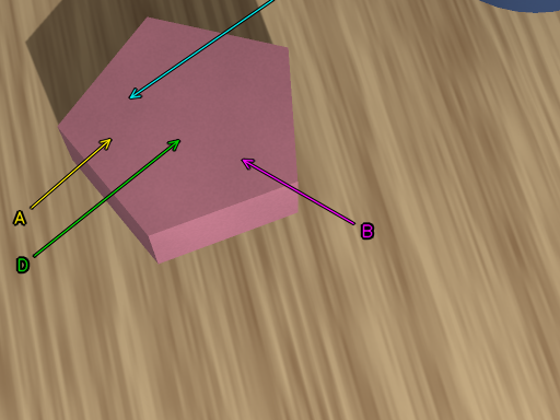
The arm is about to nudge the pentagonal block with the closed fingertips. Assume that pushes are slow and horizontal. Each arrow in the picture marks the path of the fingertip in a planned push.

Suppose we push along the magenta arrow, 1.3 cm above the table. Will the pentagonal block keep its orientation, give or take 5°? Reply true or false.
true
